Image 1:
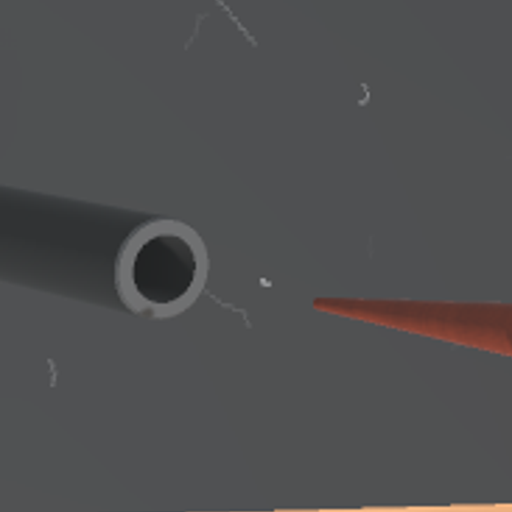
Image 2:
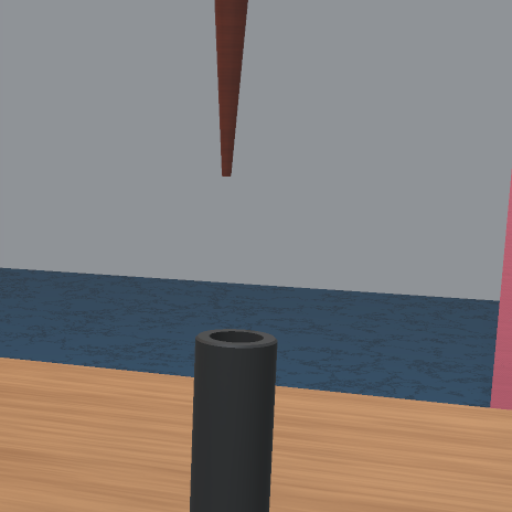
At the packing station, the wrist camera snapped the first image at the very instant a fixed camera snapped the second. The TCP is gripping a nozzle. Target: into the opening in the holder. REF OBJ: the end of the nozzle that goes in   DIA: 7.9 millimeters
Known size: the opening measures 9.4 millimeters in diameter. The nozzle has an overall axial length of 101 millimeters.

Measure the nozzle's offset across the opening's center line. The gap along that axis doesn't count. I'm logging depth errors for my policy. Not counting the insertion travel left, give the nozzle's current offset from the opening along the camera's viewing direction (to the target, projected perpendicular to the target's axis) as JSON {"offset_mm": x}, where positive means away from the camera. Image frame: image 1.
{"offset_mm": 2.9}
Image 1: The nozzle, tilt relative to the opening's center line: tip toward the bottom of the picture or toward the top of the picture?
Down
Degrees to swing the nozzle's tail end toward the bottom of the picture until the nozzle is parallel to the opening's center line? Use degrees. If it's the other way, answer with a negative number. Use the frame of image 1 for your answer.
3.2
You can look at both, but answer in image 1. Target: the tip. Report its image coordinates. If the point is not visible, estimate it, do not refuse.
(318, 303)
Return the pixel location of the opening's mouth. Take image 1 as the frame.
(164, 268)
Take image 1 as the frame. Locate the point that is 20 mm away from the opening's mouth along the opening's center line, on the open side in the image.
(258, 289)
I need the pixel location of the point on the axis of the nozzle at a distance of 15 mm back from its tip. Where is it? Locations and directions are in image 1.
(400, 314)
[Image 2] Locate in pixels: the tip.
(226, 176)
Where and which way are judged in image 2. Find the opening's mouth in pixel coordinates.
(236, 336)
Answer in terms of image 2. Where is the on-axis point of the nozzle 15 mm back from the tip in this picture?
(228, 87)
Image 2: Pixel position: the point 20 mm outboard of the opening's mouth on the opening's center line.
(240, 223)
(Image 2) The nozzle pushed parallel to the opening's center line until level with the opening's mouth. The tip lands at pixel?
(220, 335)
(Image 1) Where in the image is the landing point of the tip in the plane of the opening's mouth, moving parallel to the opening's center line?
(182, 273)
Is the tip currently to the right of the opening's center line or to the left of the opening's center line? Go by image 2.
Left
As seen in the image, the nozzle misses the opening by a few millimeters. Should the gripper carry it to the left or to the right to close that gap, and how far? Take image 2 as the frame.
To the right, 2.7 mm
